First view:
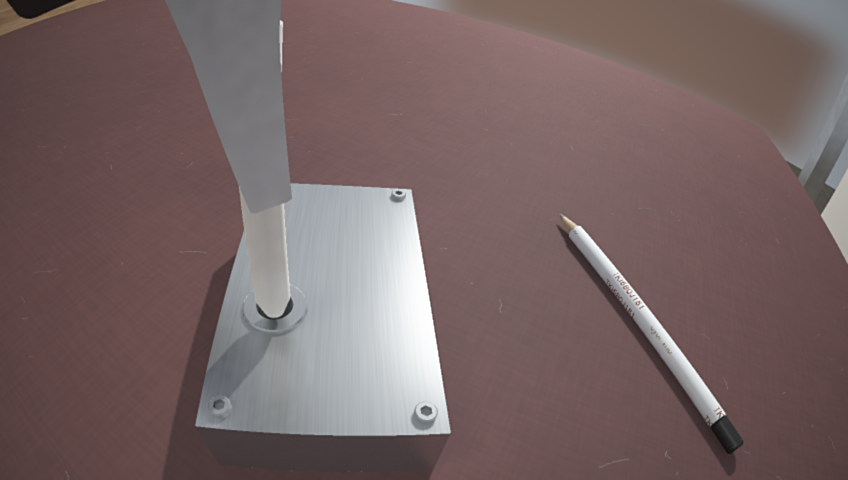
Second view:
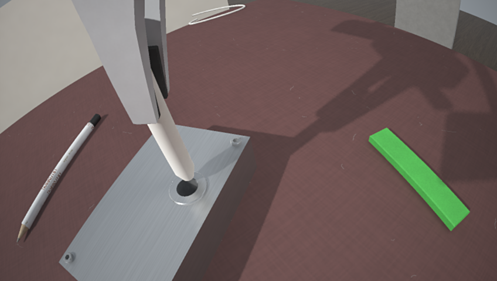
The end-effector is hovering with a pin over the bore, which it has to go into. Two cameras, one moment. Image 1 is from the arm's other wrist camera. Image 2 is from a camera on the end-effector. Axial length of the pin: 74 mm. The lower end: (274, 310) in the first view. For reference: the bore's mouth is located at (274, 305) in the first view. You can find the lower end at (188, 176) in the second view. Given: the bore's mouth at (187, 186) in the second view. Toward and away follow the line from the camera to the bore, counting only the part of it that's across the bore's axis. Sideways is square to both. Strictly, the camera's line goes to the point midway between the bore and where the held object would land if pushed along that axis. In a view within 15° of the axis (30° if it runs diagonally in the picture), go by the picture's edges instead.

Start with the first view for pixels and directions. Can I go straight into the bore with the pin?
No. Shift the pin 4.2 mm away from the viewer. Then guide it straight in.
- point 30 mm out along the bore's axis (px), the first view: (264, 219)
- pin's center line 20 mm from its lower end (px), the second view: (172, 146)
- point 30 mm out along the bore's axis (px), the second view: (161, 140)
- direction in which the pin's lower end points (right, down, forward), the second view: [0.17, 0.71, 0.69]
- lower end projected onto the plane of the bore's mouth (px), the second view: (190, 179)
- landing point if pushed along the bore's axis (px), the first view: (275, 316)

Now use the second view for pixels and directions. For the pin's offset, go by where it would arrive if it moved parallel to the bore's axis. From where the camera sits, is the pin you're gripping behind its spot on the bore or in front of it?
Behind

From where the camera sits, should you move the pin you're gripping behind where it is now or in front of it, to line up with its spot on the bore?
In front
